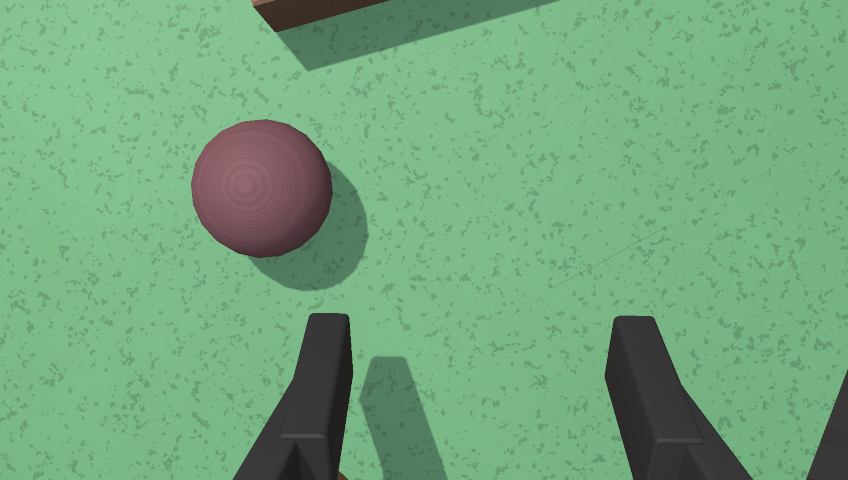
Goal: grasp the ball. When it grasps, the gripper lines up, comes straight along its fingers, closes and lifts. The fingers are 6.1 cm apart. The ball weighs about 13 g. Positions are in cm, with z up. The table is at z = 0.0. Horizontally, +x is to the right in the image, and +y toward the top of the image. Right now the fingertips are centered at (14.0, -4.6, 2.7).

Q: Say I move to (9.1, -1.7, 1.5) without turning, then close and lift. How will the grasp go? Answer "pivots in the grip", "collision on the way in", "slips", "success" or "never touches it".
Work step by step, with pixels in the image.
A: Open fingertips: (165, 224) and (404, 225)
Their height above the table: 1.5 cm
Way in: clear.
The fingers overlap it by 1.4 cm from their tips.
Width at the pads: 3.3 cm
Once gripped, the pads press on it about 15° from head-on.
Weight: about 13 g
Center of mass: (263, 188)
The pads can hold that.
Answer: success

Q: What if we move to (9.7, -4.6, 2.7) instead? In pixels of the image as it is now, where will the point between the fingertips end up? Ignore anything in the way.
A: (298, 345)

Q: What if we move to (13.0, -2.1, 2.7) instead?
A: (435, 243)

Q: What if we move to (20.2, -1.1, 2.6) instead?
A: (744, 200)
